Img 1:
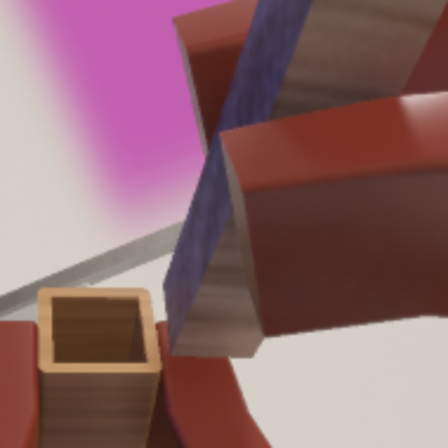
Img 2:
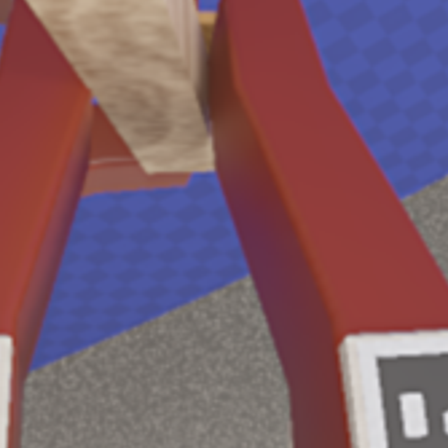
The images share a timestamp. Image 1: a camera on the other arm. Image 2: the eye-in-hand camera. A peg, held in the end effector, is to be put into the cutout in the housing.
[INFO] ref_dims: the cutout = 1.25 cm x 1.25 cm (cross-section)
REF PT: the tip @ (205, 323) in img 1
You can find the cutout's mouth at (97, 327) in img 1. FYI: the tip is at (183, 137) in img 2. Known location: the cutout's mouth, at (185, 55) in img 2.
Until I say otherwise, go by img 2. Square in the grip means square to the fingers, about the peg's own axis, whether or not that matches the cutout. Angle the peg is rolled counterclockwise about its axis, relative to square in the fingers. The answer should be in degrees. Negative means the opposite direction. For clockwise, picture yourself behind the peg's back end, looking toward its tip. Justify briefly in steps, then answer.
Across its tip, its midline runs from (152, 138) to (214, 136)
Square in the fingers, that would run from (152, 138) to (214, 136)
So it's rolled about 0°
So: 0
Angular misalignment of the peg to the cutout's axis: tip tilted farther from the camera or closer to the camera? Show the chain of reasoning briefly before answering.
Tip at (183, 137)
50 mm back along its center line: (138, 32)
If it were straight, that would be at (232, 6)
The difference has a component of 49.6 px closer to the camera
At about 8.13 px/mm, that's 49.6 / 8.13 = 6.1 mm
Its back end leans asin(6.1 / 50) = 7° that way, so its tip points farther from the camera
So: farther
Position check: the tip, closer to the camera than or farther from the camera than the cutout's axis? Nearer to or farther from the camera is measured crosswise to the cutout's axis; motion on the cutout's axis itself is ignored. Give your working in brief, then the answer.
Img 2: tip at (183, 137), cutout at (185, 55)
Img 1: tip at (205, 323), cutout at (97, 327)
Let g be the gap along the axis, d the offset away from img 2's camera, and s the offset to the right in img 2
s ≈ 3.9 mm
In img 2 it looks -12.8 mm out along the axis: 0.39 g + 0.92 d - 0.03 s = -12.8
In img 1 it looks 2.1 mm out along the axis: 0.7 g + 0.12 d + 0.7 s = 2.1
Solving: g = 1.6 mm, d = -14.5 mm
So: closer
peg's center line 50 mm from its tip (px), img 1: (331, 36)
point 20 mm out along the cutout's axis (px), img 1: (107, 213)
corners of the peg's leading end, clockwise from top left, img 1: (167, 291), (235, 295), (245, 356), (174, 353)
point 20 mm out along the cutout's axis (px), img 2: (200, 4)
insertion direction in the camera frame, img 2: [0.00, 0.38, 0.92]
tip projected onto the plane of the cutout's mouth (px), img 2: (182, 140)
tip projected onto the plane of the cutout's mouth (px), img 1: (204, 331)
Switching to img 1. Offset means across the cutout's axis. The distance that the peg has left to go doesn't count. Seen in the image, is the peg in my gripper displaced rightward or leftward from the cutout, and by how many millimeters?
Rightward, 14.7 mm
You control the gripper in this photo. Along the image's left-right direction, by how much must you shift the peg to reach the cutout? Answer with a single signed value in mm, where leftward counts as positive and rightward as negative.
+14.7 mm
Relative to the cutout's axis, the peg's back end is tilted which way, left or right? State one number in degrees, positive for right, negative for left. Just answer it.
+6
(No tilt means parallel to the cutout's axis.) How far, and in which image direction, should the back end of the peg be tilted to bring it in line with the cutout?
6° to the left
